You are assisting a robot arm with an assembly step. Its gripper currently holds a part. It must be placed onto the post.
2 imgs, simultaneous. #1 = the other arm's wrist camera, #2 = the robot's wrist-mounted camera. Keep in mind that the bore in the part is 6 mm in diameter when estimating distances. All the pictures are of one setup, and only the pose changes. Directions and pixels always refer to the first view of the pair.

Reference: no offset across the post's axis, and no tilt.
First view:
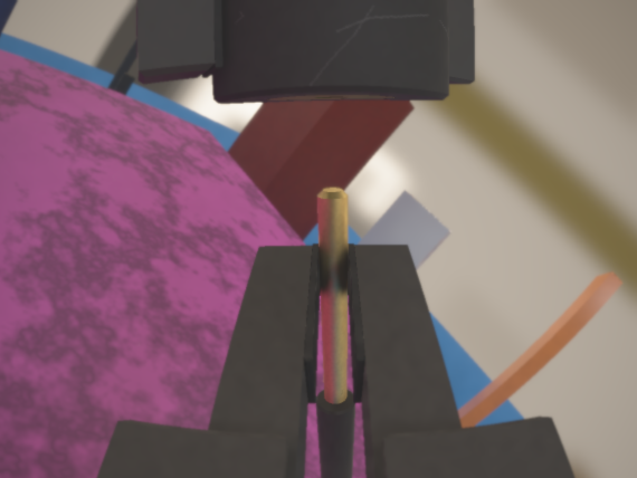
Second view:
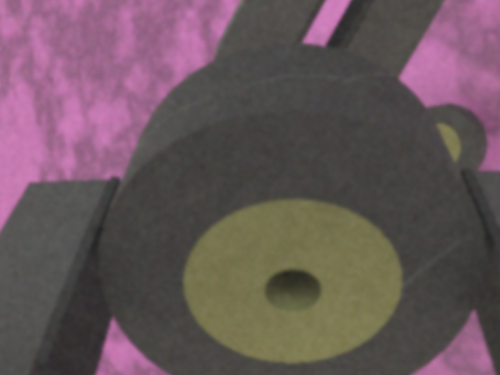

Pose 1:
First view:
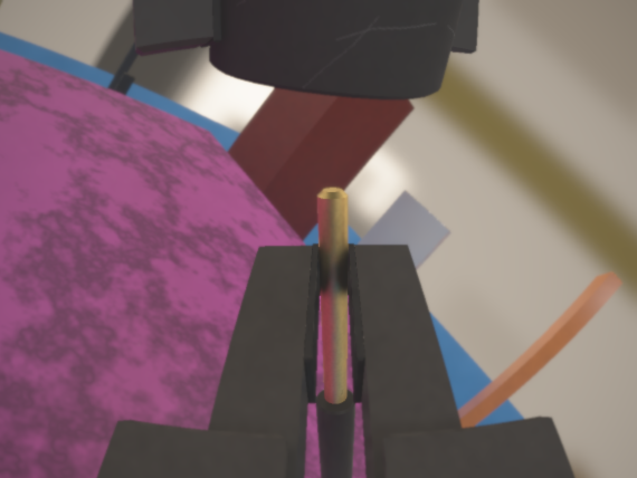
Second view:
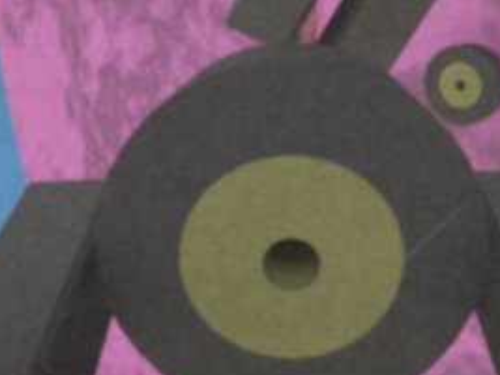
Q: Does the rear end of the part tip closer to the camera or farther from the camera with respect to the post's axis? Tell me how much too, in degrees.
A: closer, 19.9°
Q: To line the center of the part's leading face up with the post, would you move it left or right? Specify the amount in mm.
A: right, 1 mm
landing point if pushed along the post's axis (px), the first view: (328, 188)
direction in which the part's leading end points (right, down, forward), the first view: [-0.13, 0.70, 0.70]
